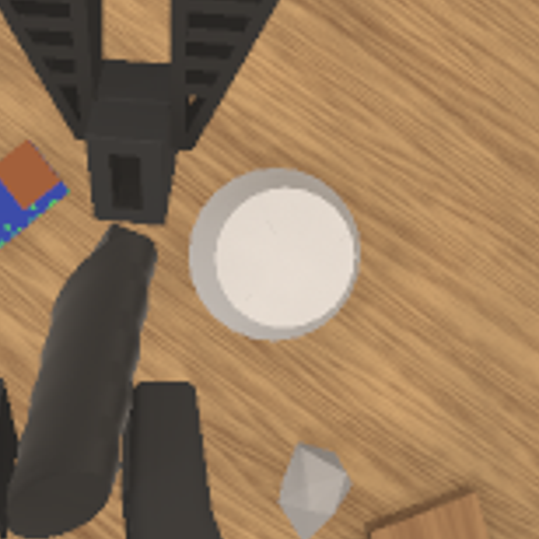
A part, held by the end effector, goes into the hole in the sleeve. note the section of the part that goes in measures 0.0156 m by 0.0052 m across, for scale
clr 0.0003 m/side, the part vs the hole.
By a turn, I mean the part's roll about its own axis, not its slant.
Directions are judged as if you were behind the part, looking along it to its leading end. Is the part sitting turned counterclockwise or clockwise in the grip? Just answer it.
Clockwise
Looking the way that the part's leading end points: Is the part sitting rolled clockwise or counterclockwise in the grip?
Clockwise
